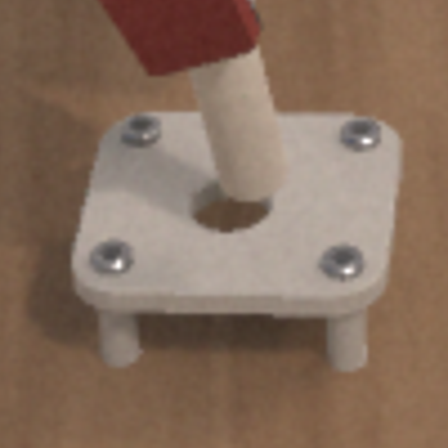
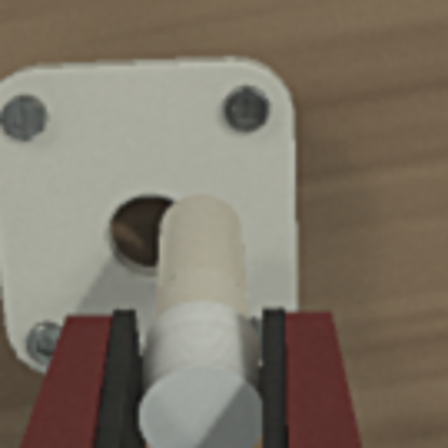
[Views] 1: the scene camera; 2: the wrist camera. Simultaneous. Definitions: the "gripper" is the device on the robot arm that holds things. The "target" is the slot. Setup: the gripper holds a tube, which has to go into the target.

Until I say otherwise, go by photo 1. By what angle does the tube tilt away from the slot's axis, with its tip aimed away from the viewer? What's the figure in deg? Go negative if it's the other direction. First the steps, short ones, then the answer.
If it were straight, the tube would be seen about 51° from end-on
It's seen about 50° from end-on
Its rear end leans 51 - 50 = 1° toward the viewer, so its tip points away from the viewer
Answer: 1
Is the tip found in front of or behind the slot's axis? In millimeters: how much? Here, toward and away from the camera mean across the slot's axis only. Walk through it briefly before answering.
Photo 1: tip at (255, 180), slot at (230, 203)
Photo 2: tip at (201, 226), slot at (150, 237)
Let g be the gap along the axis, d the offset away from photo 1's camera, and s the offset to the right in photo 1
s ≈ 3.5 mm
In photo 1 it looks 2.6 mm out along the axis: 0.78 g + 0.63 d = 2.6
In photo 2 it looks 5.1 mm across the axis (right is positive): -0.89 d - 0.46 s = 5.1
Solving: g = 9.4 mm, d = -7.5 mm
Answer: in front, 7.5 mm
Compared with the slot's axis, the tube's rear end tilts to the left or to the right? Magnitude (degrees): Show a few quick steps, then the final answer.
Tip at (255, 180)
10 mm back along its center line: (240, 121)
If it were straight, that would be at (251, 118)
The difference has a component of 11.7 px to the left
At about 7.93 px/mm, that's 11.7 / 7.93 = 1.5 mm
Its rear end leans asin(1.5 / 10) = 9° that way, so its tip points to the right
Answer: left, 9°
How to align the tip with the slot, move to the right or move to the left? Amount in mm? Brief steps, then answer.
Tip at (255, 180), slot at (230, 203)
Gap along the axis ≈ 9.6 mm
Pushed straight in, it lands at (259, 238)
Its miss has a component of 27.3 px to the right
Scale that way ≈ 7.71 px/mm
Offset = 27.3 / 7.71 = 3.5 mm
Answer: left, 3.5 mm
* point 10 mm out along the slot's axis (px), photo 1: (225, 143)
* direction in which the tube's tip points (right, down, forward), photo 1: [0.16, 0.82, 0.55]
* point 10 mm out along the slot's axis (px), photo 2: (141, 268)
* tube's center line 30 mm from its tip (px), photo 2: (201, 383)
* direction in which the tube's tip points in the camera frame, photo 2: [-0.04, -0.52, 0.85]
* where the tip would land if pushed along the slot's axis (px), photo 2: (205, 199)
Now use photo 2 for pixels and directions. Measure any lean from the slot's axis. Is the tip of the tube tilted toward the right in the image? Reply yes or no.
no
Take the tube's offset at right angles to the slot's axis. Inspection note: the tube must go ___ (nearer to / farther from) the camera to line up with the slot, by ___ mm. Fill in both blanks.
Farther from, 6.4 mm
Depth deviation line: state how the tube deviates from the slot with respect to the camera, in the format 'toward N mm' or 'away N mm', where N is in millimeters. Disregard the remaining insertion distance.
toward 6.4 mm
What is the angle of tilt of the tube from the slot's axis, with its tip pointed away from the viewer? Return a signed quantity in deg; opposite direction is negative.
-7
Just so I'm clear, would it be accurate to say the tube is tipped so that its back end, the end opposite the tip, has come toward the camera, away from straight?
No
